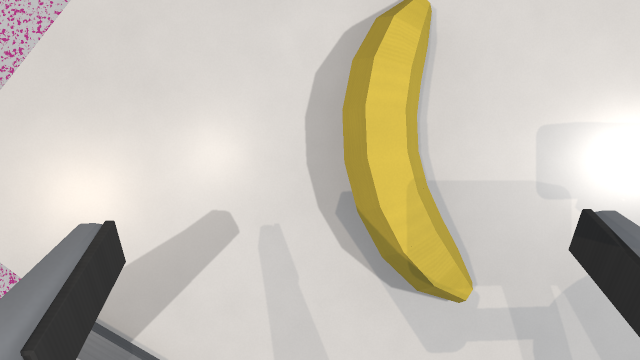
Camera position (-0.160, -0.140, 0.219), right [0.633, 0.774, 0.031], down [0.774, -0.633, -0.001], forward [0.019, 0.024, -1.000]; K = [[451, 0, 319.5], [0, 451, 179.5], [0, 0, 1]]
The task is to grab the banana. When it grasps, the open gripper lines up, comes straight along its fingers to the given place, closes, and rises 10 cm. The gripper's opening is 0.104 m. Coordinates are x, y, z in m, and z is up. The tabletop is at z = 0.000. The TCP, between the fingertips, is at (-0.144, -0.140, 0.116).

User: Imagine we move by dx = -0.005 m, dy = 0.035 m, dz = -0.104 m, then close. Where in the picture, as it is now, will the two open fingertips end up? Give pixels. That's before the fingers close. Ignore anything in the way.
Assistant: (266, 153) and (490, 148)

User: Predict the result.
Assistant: It's held firmly, and lifts cleanly.

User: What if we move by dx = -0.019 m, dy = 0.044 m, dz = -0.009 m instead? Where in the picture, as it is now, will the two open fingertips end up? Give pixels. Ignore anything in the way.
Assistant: (226, 63) and (637, 57)

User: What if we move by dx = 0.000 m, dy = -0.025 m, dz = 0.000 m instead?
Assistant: (34, 310) and (493, 297)

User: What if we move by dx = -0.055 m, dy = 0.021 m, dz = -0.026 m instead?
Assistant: (92, 29) and (458, 25)

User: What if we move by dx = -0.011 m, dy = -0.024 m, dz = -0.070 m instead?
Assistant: (129, 233) and (402, 226)

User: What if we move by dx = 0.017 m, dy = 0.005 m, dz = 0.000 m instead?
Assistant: (186, 283) and (635, 270)

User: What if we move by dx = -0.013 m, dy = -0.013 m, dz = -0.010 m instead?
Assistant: (62, 228) and (478, 218)
